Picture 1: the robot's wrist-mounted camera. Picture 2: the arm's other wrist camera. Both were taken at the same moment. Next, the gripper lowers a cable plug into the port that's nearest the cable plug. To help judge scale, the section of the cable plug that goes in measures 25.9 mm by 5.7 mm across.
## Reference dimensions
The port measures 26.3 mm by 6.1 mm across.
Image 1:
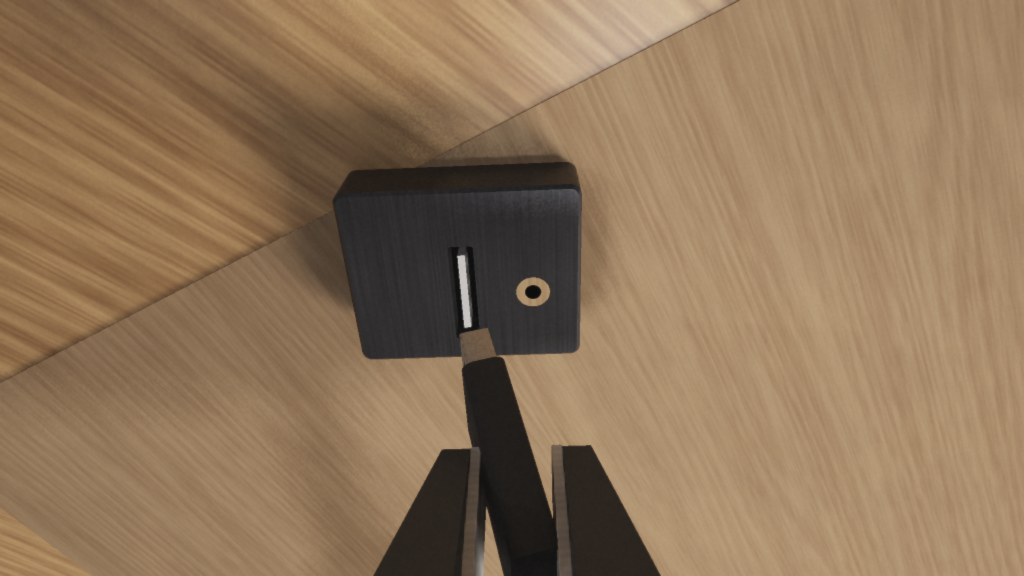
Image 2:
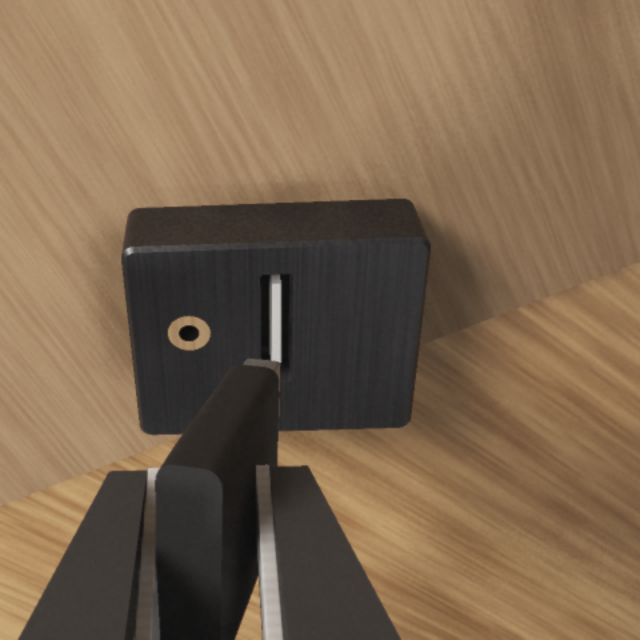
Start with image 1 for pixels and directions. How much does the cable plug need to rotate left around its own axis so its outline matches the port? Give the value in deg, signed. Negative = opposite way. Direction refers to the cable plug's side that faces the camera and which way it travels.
0
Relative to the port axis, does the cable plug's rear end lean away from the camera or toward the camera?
Away
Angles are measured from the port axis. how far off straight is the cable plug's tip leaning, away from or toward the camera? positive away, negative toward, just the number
-18°
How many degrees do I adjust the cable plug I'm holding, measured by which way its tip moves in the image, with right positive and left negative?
18°
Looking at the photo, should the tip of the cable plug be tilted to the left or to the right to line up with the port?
To the right.
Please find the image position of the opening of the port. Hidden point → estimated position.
(464, 294)
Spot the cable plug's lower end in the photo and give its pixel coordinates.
(476, 365)
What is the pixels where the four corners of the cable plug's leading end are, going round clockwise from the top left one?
(459, 332), (487, 326), (490, 393), (466, 399)
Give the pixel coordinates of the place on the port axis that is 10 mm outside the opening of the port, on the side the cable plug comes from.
(461, 316)
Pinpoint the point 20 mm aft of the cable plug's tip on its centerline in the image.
(499, 452)
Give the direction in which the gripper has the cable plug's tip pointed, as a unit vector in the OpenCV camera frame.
[-0.26, -0.75, 0.61]
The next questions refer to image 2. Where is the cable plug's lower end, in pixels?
(261, 433)
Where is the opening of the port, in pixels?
(276, 330)
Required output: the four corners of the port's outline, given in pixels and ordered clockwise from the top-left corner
(260, 274), (293, 273), (291, 381), (261, 382)
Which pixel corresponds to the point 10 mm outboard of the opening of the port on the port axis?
(280, 363)
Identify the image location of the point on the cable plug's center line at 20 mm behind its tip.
(233, 488)
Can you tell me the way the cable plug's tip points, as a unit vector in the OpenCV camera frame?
[0.27, -0.20, 0.94]
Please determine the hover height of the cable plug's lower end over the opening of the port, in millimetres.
28.3
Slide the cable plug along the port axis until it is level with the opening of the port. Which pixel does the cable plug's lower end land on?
(253, 329)
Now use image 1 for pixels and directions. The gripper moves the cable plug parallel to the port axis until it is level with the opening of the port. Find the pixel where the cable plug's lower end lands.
(482, 295)
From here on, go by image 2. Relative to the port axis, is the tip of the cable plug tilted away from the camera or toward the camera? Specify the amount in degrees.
22° away
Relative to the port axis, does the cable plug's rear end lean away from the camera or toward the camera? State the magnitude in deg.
22° toward
